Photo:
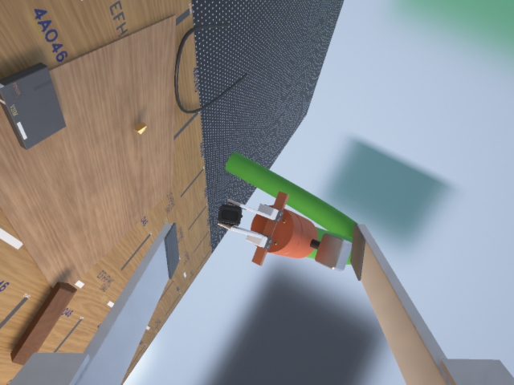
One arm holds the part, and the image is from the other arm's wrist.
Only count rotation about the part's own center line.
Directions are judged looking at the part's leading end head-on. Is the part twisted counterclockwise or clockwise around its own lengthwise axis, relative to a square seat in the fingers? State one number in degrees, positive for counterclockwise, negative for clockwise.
+13
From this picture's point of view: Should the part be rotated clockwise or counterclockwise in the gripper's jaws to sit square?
Clockwise
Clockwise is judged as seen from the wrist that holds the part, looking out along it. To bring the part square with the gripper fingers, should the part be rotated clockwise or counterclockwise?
Counterclockwise
